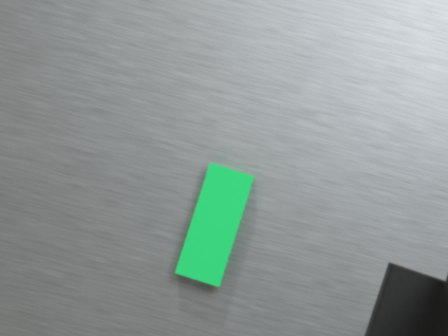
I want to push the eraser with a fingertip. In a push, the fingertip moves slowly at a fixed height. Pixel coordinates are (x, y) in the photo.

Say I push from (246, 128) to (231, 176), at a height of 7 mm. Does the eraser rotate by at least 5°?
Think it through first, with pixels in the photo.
In the photo, it goes mostly down.
The center of mass is at (215, 224).
The push's line passes through the center of mass.
Pushing down, through the center of mass, slides it with almost no turn.
Answer: No
